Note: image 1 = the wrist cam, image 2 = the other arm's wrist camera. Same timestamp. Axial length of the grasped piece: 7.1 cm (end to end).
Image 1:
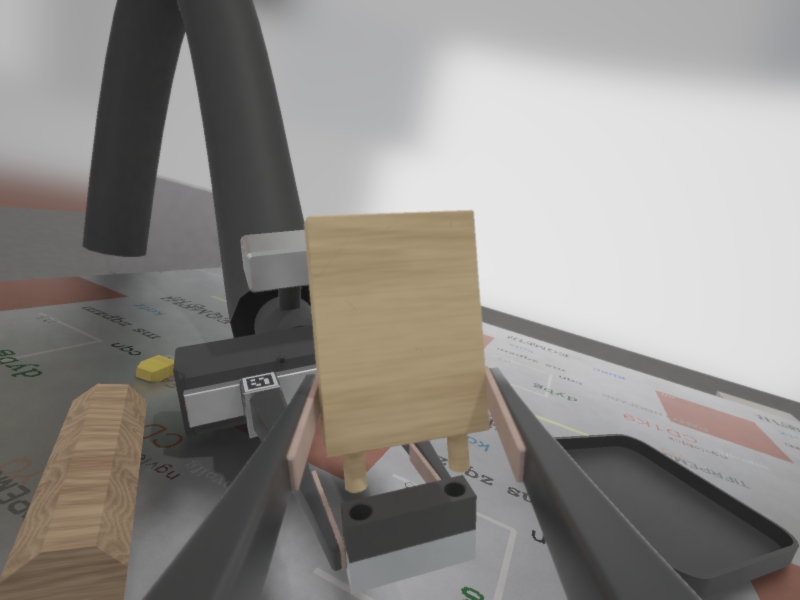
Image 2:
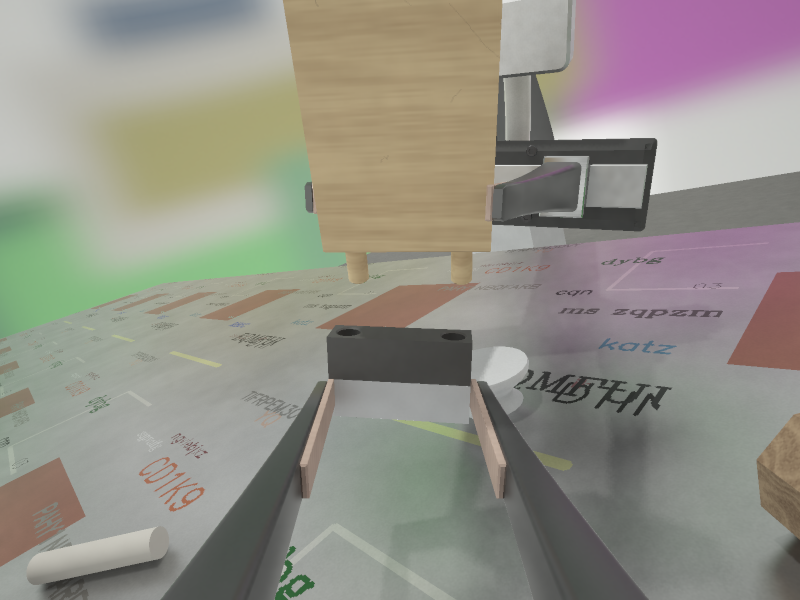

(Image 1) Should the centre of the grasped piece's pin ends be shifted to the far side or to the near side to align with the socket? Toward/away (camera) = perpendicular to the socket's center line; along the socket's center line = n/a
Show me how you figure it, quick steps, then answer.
Image 1: leading end at (409, 478), socket at (408, 499)
Image 2: leading end at (409, 280), socket at (400, 333)
Let g be the gap along the axis, d the offset away from image 1's camera, and s the offset to the right in image 1
s ≈ 0.4 mm
In image 1 it looks 5.2 mm out along the axis: 0.76 g + 0.65 d = 5.2
In image 2 it looks 15.0 mm out along the axis: 0.94 g - 0.32 d + 0.14 s = 15.0
Solving: g = 13.3 mm, d = -7.6 mm
Answer: far side
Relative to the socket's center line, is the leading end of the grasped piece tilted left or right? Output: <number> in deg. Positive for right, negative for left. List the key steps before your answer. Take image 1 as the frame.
Leading end at (409, 478)
50 mm back along its center line: (395, 295)
If it were straight, that would be at (404, 303)
The difference has a component of 9.3 px left
At about 3.94 px/mm, that's 9.3 / 3.94 = 2.4 mm
Its back end leans asin(2.4 / 50) = 3° that way, so its leading end points right
Answer: 3
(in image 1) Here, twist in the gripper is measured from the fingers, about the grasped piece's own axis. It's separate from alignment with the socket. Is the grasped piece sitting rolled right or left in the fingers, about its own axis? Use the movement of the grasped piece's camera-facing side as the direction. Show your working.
Across its leading end, its midline runs from (345, 490) to (468, 467)
Square in the fingers, that would run from (345, 483) to (473, 473)
So it's rolled about 15° right
Answer: right
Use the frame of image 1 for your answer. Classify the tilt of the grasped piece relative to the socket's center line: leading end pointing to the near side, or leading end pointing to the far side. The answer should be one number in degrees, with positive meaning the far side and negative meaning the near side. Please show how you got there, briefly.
If it were straight, the grasped piece would be seen about 51° from end-on
It's seen about 67° from end-on
Its back end leans 67 - 51 = 16° to the far side, so its leading end points to the near side
Answer: -16
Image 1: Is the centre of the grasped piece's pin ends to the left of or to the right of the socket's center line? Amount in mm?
right, 0.4 mm
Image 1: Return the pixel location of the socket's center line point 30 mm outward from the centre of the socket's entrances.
(406, 410)
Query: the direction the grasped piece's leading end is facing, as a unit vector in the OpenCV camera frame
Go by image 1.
[0.08, 1.00, 0.04]
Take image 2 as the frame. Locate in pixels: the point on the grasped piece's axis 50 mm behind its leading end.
(398, 88)
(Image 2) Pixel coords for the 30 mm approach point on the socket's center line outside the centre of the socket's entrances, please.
(400, 224)
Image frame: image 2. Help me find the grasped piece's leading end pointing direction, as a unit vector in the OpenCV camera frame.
[0.06, 0.85, 0.52]
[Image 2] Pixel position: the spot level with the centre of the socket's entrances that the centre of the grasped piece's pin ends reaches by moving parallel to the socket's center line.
(409, 325)
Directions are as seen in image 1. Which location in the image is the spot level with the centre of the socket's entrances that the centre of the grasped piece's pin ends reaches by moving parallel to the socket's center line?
(410, 518)
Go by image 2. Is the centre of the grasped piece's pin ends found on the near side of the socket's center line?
no
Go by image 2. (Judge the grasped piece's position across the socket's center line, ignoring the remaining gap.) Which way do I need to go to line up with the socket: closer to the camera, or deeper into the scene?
Closer to the camera.
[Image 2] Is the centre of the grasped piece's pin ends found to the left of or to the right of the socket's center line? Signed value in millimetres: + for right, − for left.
2.5
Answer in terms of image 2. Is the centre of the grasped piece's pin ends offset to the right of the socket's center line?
yes
